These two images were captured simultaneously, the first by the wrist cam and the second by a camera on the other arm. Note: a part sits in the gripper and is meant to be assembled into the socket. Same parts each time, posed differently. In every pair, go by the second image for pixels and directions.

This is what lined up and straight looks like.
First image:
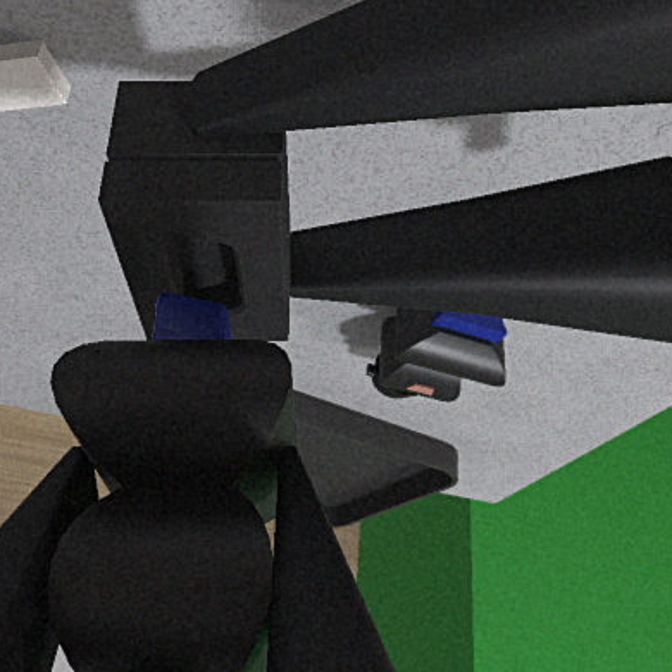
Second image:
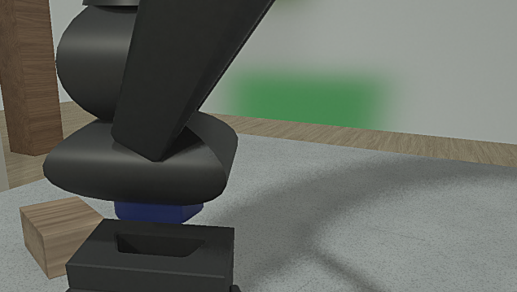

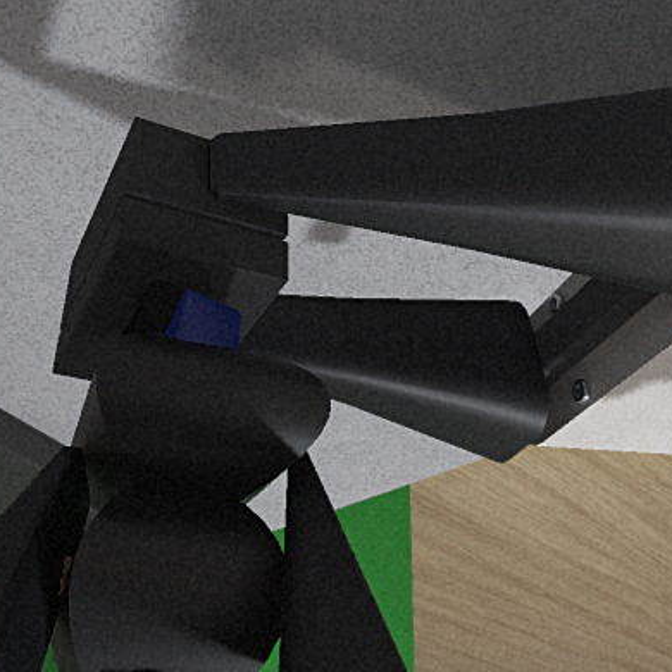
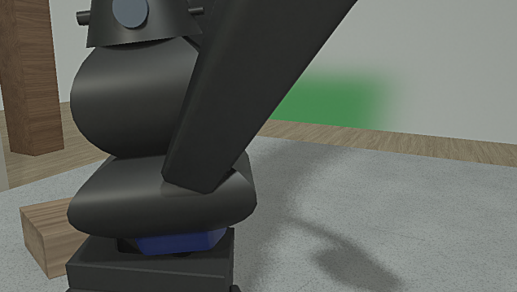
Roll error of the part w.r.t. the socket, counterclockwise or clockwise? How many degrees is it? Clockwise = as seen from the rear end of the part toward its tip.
counterclockwise, 7 deg
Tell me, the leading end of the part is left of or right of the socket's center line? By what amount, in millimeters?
right, 6 mm
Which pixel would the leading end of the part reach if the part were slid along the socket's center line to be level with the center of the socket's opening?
(179,253)
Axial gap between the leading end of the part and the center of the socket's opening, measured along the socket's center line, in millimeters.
3 mm

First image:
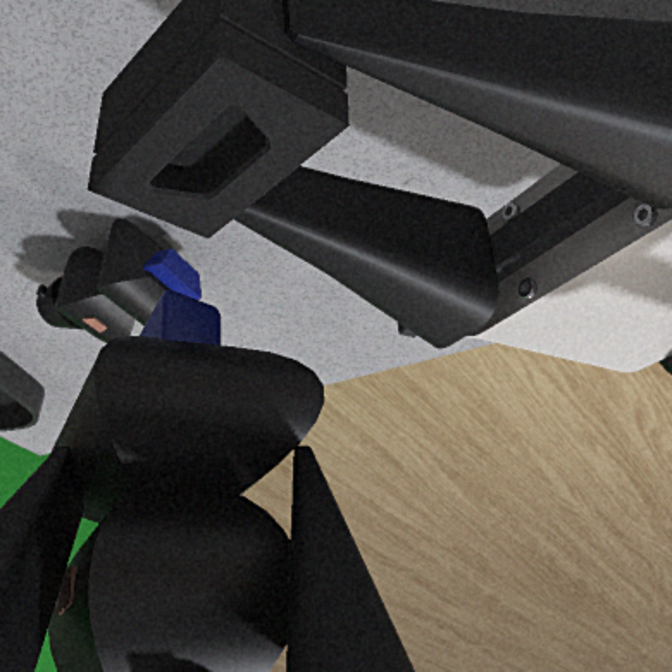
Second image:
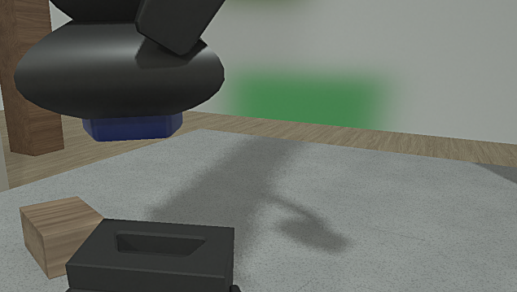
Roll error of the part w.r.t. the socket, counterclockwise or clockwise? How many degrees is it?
counterclockwise, 16 deg
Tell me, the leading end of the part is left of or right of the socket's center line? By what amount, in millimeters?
left, 4 mm
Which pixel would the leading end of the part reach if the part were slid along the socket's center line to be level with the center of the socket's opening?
(142,238)
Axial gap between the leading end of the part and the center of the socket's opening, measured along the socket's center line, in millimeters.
29 mm

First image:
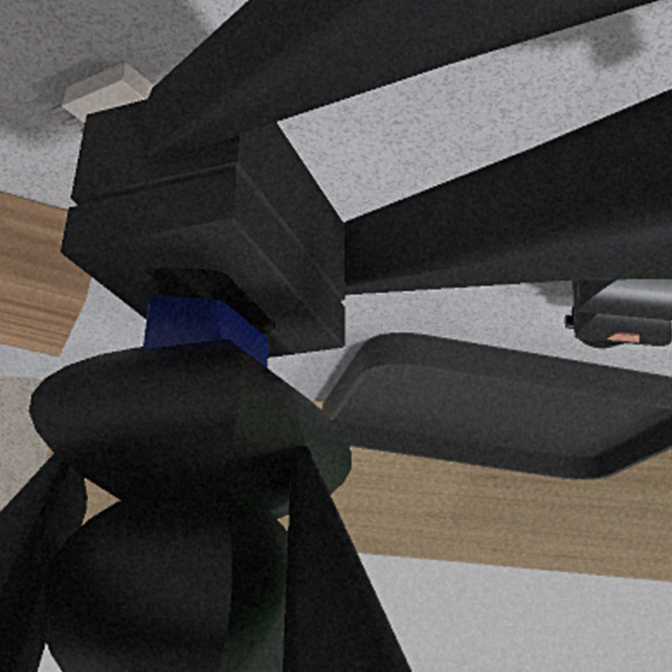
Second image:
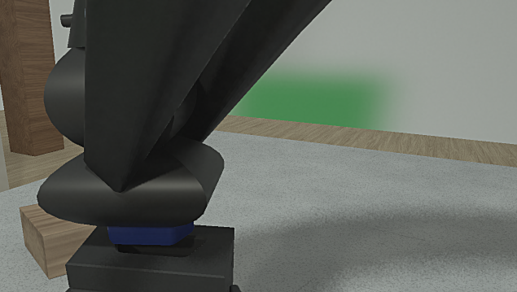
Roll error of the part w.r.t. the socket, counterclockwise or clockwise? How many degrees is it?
clockwise, 1 deg
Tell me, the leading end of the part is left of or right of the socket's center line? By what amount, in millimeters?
left, 2 mm
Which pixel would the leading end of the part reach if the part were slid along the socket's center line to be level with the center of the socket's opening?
(147,240)
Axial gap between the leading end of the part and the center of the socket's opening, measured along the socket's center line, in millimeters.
1 mm

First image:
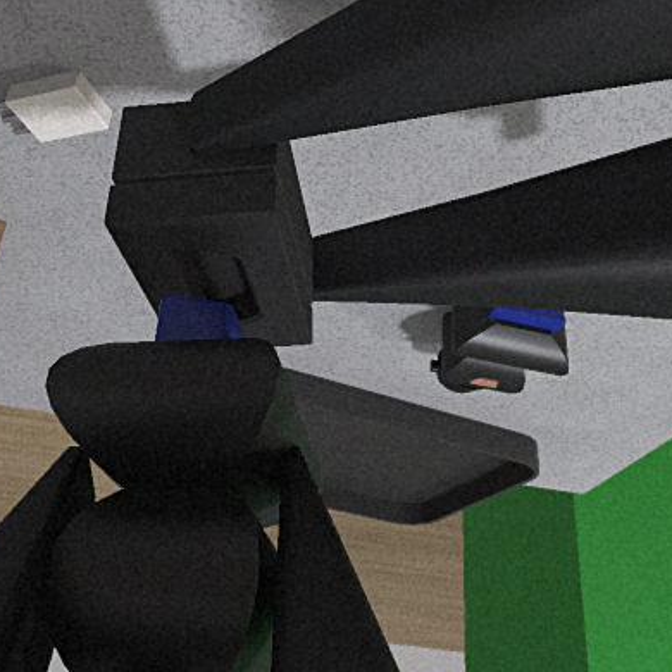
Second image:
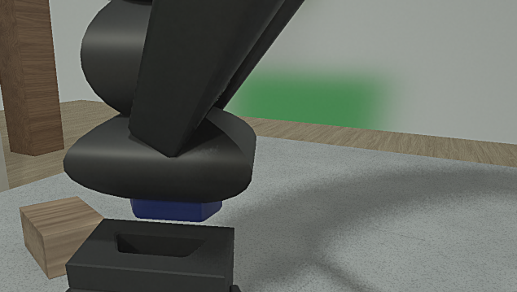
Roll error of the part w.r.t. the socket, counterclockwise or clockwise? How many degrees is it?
0 deg
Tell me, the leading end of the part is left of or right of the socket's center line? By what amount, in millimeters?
right, 5 mm
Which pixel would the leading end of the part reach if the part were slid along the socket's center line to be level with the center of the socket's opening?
(174,246)
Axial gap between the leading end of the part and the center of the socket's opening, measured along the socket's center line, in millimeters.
10 mm
